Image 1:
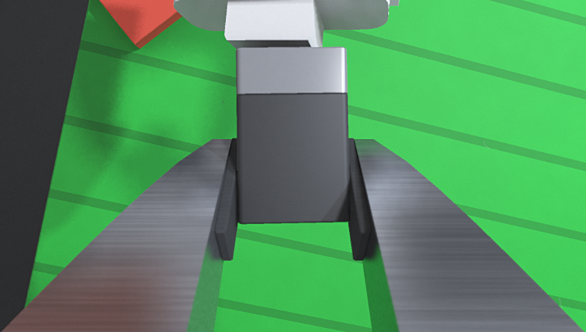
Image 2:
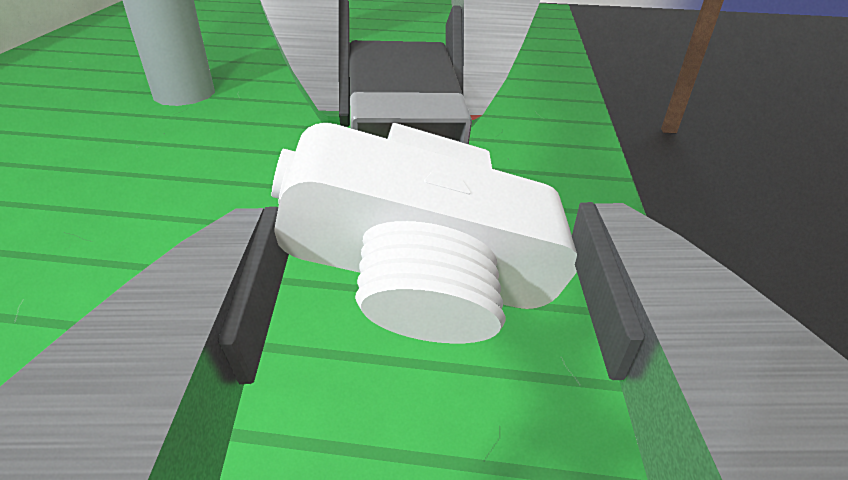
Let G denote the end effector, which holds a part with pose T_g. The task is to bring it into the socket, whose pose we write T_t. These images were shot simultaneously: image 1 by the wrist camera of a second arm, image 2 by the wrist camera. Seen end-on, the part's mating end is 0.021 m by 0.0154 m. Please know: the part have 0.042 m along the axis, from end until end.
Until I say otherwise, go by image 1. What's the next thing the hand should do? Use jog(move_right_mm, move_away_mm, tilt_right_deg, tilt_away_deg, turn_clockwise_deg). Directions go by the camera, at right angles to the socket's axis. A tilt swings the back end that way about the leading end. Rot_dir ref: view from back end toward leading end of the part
jog(4.0, -0.2, -6, 0, -15)

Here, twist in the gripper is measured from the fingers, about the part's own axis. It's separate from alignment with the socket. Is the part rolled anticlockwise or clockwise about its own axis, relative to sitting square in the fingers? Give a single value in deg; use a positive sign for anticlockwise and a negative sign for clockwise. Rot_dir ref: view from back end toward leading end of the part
-19.5
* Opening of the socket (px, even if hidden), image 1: [290, 61]
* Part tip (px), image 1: [275, 51]
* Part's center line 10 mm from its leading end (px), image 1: [278, 13]
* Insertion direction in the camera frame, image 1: [0.02, 1.00, -0.03]
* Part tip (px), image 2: [429, 164]
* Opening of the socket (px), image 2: [410, 157]
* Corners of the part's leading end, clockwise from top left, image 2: [394, 123], [485, 149], [460, 201], [376, 178]
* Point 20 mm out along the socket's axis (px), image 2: [420, 216]
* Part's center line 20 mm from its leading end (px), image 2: [430, 225]
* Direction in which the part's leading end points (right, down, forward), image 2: [0.00, -0.68, 0.73]
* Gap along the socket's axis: 2.6 mm
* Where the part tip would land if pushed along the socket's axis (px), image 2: [428, 157]
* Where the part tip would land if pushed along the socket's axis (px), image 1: [275, 61]

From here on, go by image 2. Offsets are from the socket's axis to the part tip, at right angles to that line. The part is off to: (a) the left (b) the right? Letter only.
b

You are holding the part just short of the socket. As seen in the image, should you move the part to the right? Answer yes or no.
No
